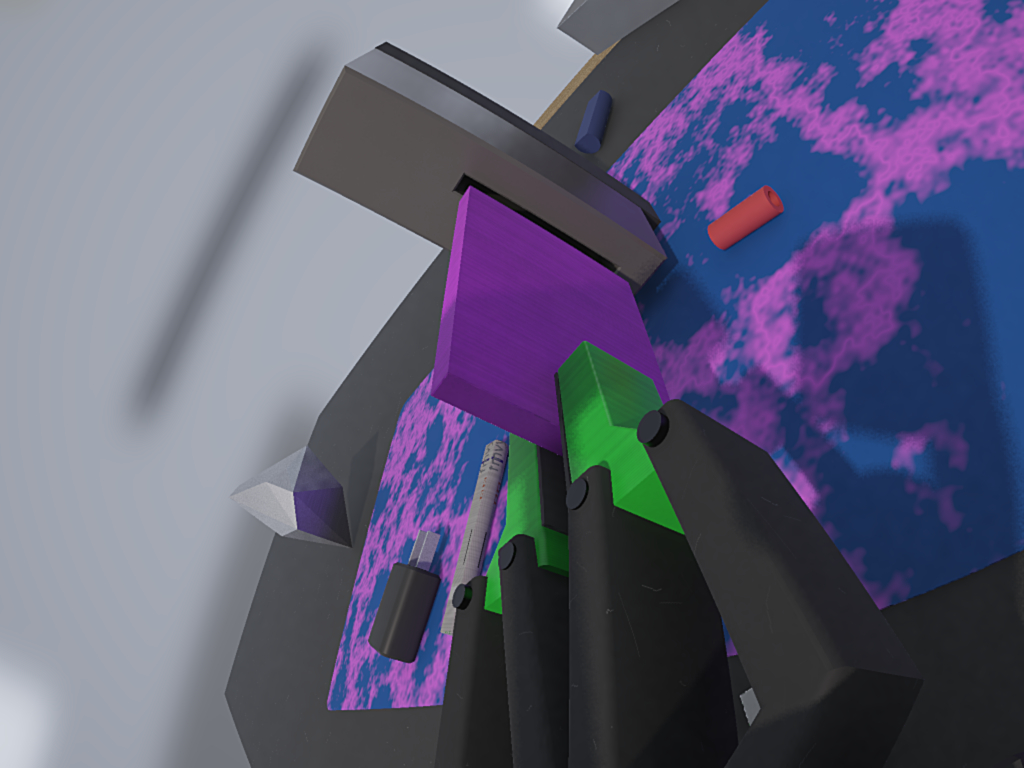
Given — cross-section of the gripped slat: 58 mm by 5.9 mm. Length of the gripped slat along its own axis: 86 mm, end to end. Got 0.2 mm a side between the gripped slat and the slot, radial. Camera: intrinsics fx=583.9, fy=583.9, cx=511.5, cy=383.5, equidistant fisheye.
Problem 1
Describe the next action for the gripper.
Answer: Move the gripped slat 1.8 mm left. Then guide it straight in.
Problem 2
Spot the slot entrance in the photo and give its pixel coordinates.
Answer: (540,229)
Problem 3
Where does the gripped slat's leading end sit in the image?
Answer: (548,242)
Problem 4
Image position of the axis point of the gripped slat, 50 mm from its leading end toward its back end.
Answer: (563,337)
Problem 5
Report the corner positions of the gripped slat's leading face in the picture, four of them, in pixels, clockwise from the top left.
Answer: (470,185), (628,282), (616,295), (459,201)
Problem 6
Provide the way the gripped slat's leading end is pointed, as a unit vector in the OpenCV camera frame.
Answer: [-0.02, -0.63, 0.77]
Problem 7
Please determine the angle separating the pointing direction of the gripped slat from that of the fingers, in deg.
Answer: 1°
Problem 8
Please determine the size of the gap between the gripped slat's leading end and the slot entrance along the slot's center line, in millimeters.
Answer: 9.1 mm
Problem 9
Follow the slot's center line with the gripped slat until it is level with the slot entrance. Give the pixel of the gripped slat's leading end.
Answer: (546,230)
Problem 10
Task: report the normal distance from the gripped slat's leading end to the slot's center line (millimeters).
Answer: 1.8 mm
